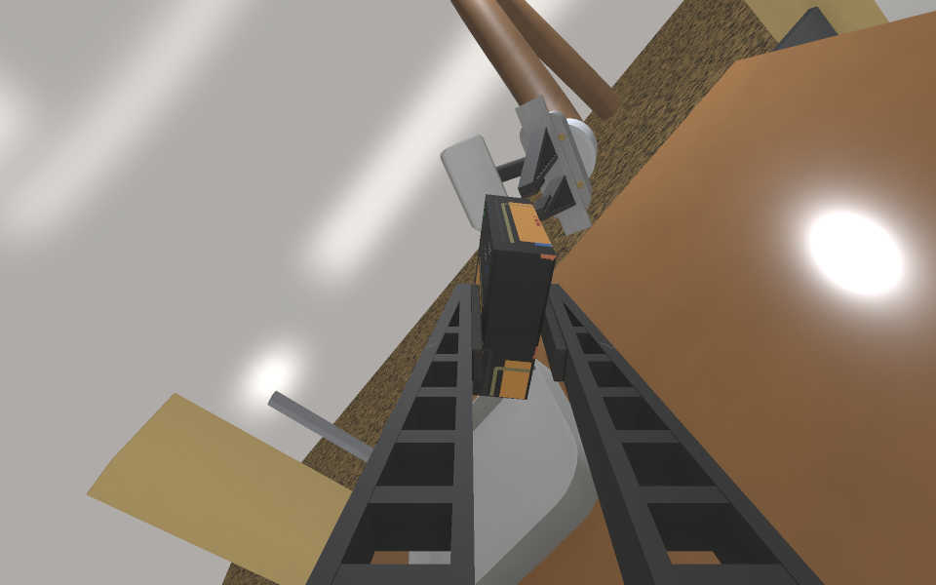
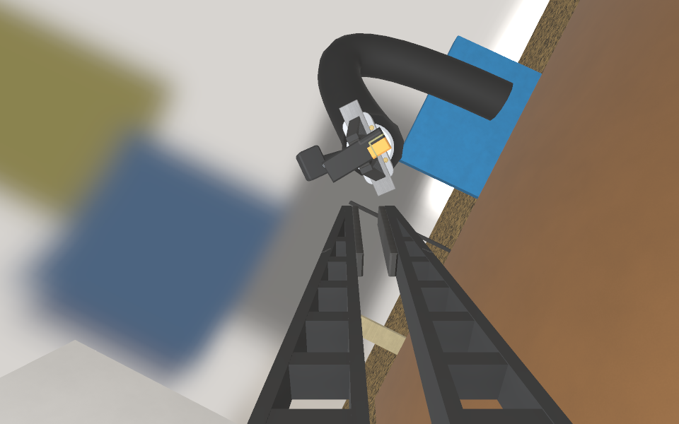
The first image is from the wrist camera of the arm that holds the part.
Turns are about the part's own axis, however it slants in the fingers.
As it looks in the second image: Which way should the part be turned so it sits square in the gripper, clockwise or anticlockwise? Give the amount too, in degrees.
clockwise, 6.4 deg
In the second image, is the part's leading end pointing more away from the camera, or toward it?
toward
